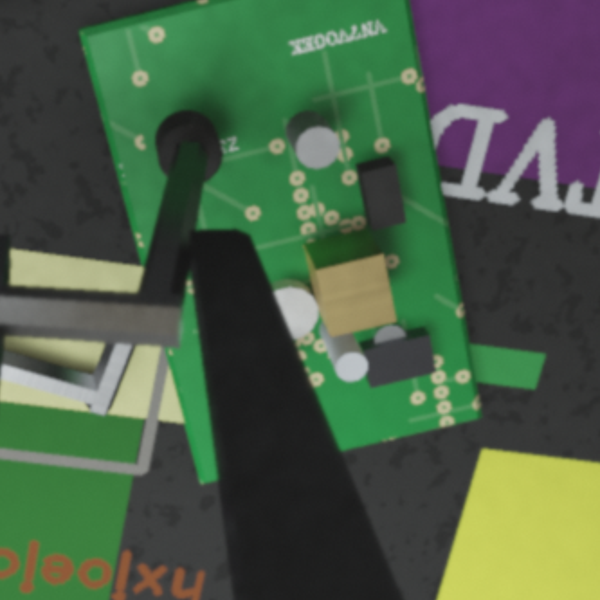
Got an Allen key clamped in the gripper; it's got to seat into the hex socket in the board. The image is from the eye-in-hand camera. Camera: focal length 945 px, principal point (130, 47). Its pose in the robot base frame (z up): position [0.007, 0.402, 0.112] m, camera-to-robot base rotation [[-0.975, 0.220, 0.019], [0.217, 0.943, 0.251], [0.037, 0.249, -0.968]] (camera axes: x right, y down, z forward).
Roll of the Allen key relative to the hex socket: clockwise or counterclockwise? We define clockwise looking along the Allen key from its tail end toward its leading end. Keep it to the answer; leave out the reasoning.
Clockwise

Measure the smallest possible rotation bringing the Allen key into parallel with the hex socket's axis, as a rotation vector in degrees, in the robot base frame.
[-2, -10, 0]

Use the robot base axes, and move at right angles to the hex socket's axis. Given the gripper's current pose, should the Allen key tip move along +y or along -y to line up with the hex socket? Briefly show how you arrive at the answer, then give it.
Move right ≈ 0.0 mm, along [-1.00, -0.05, 0.00]
Move farther from the camera ≈ 1.0 mm, along [-0.05, 1.00, 0.00]
y: 0.0 × -0.05 + 1.0 × 1.0 = 1.0 mm
Answer: +y

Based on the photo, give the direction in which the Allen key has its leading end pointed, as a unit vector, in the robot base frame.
[-0.17, 0.03, -0.98]

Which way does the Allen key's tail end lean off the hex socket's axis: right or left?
Left

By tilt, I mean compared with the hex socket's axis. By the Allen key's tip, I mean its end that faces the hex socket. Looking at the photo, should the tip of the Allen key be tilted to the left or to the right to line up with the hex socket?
To the left.

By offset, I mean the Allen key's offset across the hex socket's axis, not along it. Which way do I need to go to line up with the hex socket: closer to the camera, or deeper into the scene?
Deeper into the scene.

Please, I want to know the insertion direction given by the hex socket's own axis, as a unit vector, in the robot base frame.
[0.00, 0.00, -1.00]
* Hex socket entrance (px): (190, 156)
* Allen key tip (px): (190, 155)
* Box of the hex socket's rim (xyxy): [172, 139, 208, 173]
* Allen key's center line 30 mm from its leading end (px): (163, 284)
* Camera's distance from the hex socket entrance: 11.1 cm
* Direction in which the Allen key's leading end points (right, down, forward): [0.14, -0.25, 0.96]
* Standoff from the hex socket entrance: 2.2 mm
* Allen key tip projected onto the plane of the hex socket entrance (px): (188, 148)
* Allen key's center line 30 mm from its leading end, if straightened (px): (226, 284)
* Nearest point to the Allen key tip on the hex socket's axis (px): (192, 163)
